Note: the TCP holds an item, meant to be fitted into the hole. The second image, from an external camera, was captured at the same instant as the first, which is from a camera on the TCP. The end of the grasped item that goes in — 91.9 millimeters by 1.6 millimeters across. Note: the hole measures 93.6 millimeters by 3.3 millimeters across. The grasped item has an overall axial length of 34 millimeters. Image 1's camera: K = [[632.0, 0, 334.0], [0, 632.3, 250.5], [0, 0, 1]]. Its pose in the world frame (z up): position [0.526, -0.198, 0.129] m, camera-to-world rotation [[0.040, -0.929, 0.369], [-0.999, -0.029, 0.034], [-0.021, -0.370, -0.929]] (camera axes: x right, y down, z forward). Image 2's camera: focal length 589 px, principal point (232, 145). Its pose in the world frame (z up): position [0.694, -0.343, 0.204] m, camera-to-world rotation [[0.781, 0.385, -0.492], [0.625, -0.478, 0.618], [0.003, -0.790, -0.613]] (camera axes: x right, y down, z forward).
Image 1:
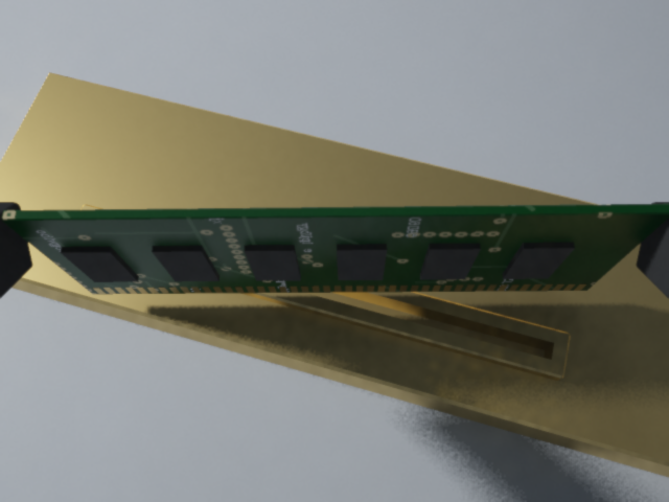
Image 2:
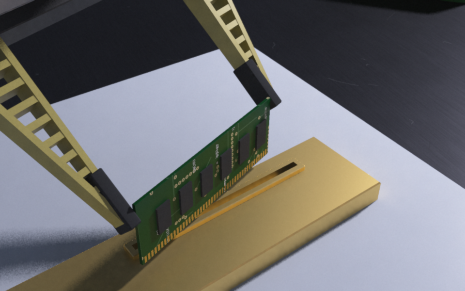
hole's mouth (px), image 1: (308, 285)
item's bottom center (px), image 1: (337, 288)
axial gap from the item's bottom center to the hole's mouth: 2.8 mm
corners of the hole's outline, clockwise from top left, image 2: (133, 244), (292, 162), (296, 165), (136, 249)
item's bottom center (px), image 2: (210, 202)
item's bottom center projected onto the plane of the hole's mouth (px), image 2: (210, 207)
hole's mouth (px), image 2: (221, 202)
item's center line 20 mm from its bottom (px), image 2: (209, 169)
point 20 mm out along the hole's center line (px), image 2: (220, 169)
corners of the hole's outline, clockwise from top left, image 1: (93, 218), (550, 341), (547, 358), (86, 233)
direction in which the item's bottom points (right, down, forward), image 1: [0.02, 0.37, 0.93]
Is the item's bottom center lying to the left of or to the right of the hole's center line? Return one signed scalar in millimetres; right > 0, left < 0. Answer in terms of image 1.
5.4
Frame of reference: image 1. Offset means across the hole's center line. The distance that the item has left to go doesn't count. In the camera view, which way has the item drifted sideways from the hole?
To the right
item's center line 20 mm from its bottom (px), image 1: (335, 248)
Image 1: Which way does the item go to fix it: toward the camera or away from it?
Away from the camera, 2.3 mm.
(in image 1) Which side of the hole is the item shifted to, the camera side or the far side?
The camera side, 2.3 mm.
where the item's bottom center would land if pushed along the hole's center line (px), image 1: (338, 293)
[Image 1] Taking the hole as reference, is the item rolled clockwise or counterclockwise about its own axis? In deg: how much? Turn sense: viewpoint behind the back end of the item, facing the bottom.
counterclockwise, 16°
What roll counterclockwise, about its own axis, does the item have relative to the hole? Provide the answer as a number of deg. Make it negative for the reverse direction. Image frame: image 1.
16
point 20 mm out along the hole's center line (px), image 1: (301, 245)
